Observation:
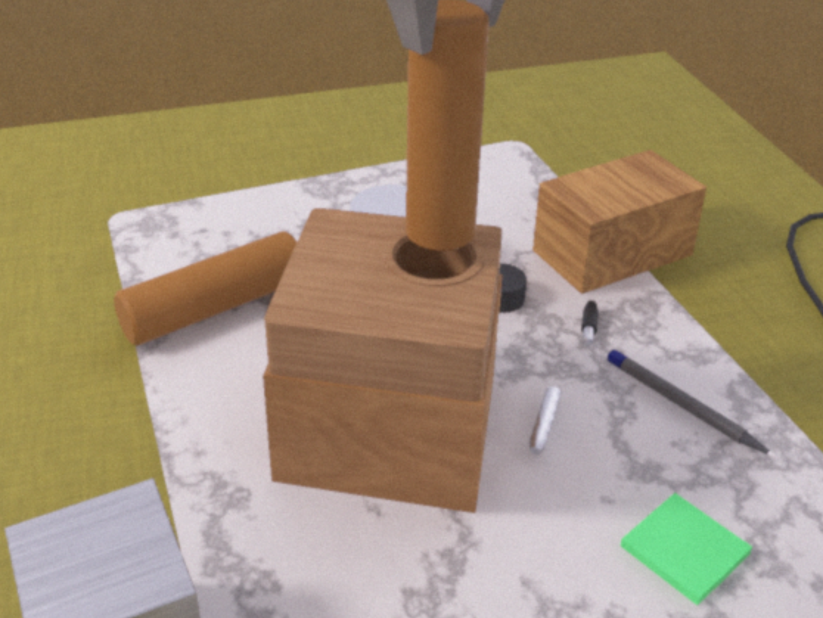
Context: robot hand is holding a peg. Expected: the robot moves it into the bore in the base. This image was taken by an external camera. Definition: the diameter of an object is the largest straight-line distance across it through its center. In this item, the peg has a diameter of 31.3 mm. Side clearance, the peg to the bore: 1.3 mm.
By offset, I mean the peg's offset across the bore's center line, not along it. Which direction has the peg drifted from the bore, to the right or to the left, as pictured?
It has drifted to the right.

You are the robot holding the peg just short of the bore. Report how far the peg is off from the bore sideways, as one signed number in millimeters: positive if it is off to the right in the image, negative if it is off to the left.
+2.5 mm

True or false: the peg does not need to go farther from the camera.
True
